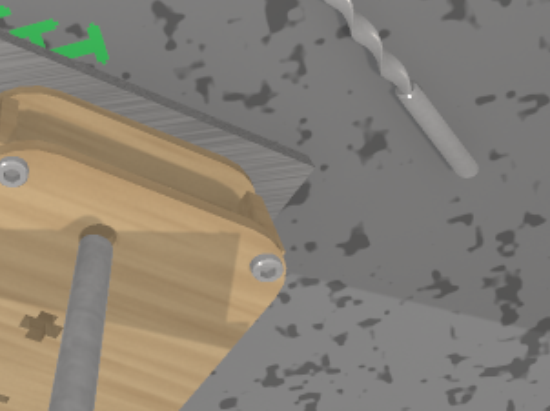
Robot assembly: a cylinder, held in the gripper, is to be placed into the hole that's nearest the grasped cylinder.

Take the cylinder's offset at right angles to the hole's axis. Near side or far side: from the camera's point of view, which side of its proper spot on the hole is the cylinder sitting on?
Near side
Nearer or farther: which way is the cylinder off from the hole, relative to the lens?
Nearer
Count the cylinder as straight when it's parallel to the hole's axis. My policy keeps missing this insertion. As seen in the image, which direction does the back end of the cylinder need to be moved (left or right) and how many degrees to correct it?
Right, 11.0 degrees
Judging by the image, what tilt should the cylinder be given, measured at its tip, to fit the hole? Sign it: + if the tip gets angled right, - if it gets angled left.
-11.0°
